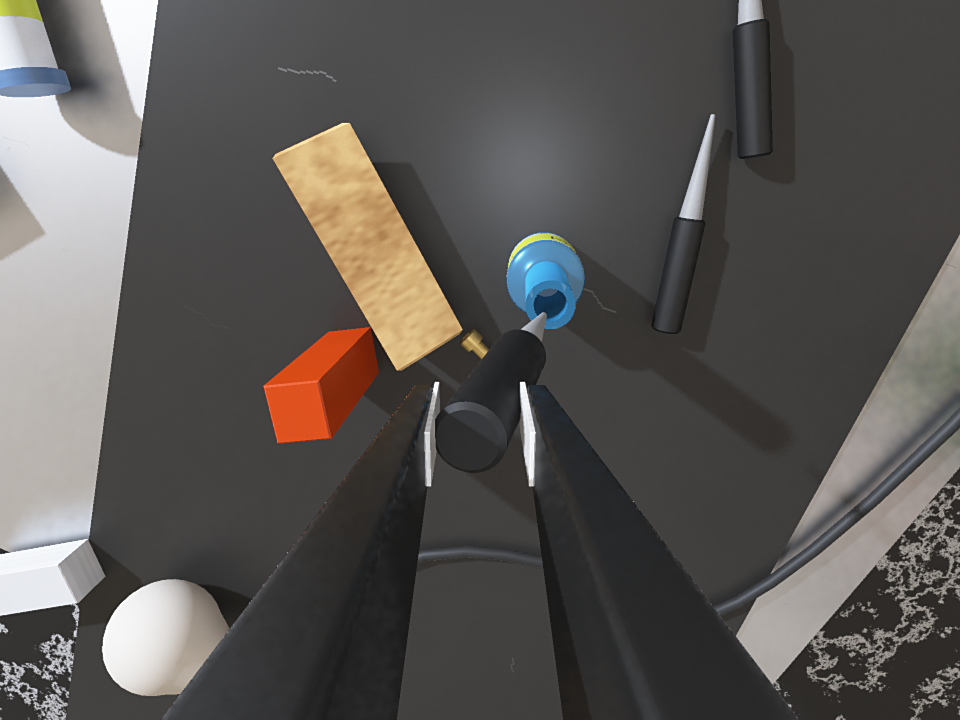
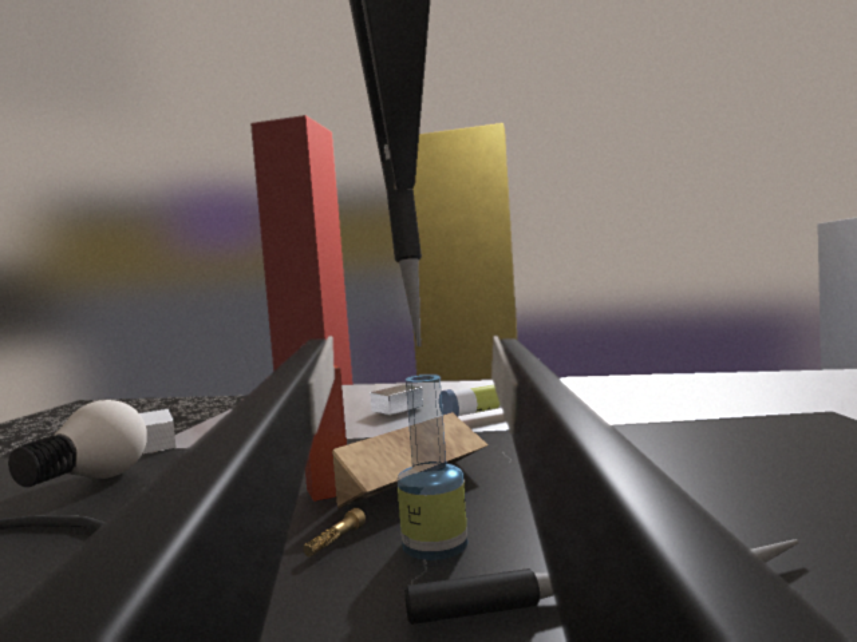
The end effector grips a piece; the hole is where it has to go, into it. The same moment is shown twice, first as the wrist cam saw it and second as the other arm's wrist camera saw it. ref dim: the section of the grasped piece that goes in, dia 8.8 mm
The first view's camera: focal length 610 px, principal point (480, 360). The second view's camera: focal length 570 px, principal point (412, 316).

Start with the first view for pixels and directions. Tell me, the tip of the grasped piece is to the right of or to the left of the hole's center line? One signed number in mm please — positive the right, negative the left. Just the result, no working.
-2.5
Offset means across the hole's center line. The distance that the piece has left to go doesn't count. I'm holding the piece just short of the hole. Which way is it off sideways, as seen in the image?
Left.
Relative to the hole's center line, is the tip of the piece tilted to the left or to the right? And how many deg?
10° right
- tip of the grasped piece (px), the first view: (543, 315)
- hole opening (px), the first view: (550, 305)
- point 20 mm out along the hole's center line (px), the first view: (553, 320)
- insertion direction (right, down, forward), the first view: [0.07, -0.30, 0.95]
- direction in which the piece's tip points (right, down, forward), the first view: [0.24, -0.30, 0.93]
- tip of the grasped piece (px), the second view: (419, 346)
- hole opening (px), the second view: (422, 378)
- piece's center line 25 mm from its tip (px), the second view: (412, 291)
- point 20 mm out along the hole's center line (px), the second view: (419, 333)
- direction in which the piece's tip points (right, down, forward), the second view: [0.12, 0.99, -0.09]
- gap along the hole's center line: 14.0 mm
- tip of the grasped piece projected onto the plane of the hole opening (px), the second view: (421, 377)
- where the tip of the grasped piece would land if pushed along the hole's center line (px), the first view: (542, 305)
